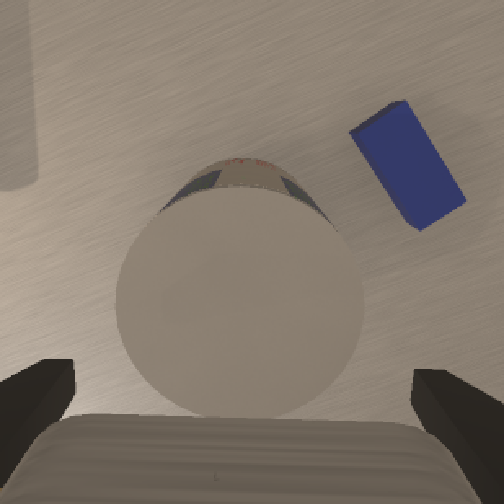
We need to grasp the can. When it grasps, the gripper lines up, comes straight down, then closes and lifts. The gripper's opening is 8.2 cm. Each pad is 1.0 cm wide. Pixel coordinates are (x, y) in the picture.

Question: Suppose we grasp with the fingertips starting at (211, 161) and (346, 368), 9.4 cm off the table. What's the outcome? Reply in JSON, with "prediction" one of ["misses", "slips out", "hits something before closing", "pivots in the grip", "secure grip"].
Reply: {"prediction": "secure grip"}
